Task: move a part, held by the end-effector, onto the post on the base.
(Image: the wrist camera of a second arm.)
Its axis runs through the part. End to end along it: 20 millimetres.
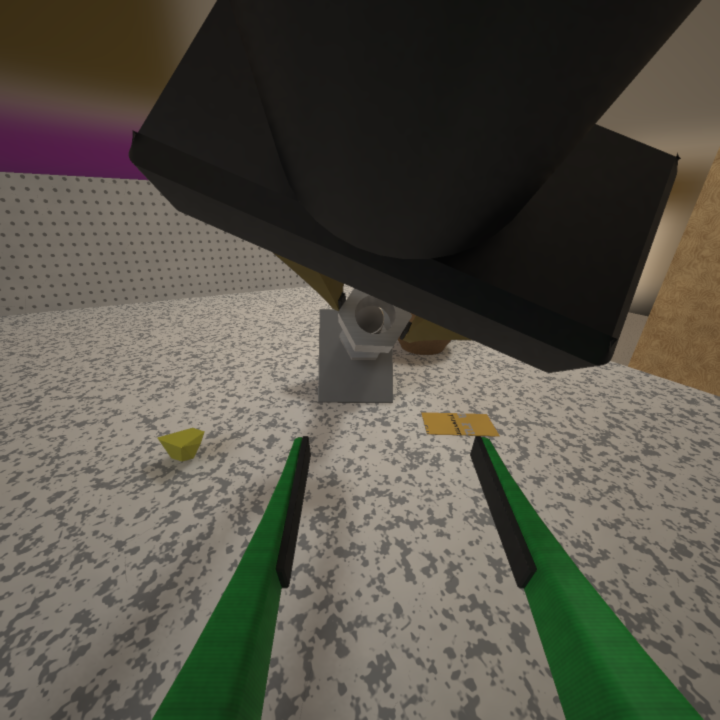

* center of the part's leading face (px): [372, 323]
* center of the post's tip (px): [367, 318]
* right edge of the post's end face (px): [383, 318]
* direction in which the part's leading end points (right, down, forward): [-0.05, 0.15, 0.99]
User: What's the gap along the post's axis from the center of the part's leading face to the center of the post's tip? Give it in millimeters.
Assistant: Unclear from nearly end-on: probably 6 to 29 mm. A side view would settle it.
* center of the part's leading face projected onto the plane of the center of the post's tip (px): [371, 326]
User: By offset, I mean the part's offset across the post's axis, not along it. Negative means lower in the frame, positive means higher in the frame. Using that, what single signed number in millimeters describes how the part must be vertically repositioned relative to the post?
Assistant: +6.0 mm
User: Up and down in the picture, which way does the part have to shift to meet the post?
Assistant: Up
